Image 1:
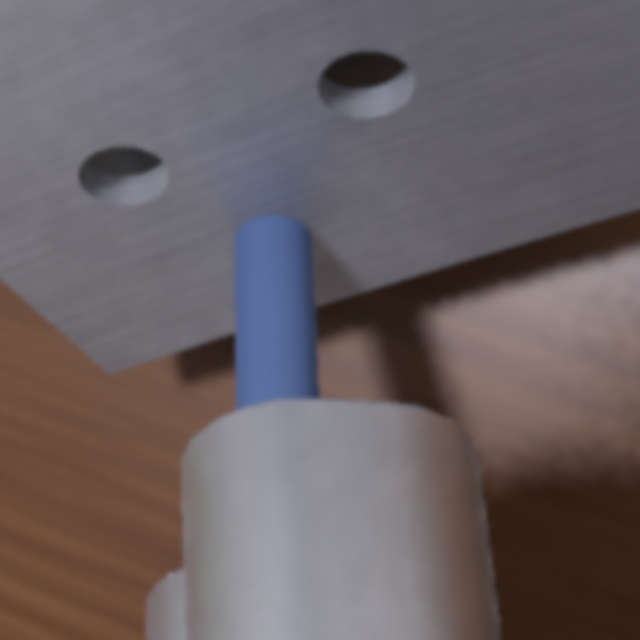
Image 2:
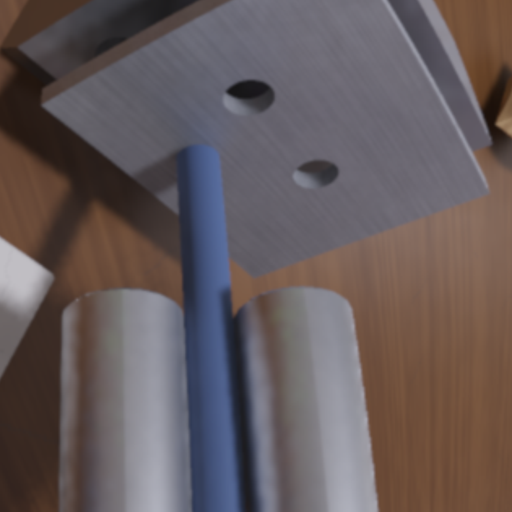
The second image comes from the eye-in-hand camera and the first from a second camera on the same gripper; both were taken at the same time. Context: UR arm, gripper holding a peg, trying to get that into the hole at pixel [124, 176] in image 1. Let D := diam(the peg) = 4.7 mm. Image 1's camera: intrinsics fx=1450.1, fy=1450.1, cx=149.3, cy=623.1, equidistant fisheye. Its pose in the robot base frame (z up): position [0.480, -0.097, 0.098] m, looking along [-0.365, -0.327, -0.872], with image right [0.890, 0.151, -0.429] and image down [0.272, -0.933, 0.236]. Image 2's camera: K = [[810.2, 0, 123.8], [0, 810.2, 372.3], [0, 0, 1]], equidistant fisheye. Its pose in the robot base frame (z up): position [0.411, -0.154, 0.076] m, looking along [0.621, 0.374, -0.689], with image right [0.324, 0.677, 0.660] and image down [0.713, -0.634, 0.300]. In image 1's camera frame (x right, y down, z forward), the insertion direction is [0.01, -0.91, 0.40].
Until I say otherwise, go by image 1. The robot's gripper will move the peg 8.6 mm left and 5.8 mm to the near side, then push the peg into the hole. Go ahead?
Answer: Yes. It's already straight, so go ahead.
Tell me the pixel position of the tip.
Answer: (272, 240)
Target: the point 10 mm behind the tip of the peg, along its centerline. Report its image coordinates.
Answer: (277, 379)
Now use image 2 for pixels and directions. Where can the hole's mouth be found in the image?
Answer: (249, 97)
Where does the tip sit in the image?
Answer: (197, 158)
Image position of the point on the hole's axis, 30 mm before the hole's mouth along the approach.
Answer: (284, 376)
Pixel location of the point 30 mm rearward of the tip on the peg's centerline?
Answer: (214, 421)
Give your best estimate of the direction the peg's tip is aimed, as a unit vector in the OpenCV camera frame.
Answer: [0.00, -0.90, 0.43]
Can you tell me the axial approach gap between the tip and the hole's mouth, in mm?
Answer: 0.2 mm
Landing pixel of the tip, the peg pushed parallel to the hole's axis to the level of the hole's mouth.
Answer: (197, 157)
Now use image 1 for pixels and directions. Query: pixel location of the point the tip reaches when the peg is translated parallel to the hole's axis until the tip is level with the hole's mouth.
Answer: (272, 237)
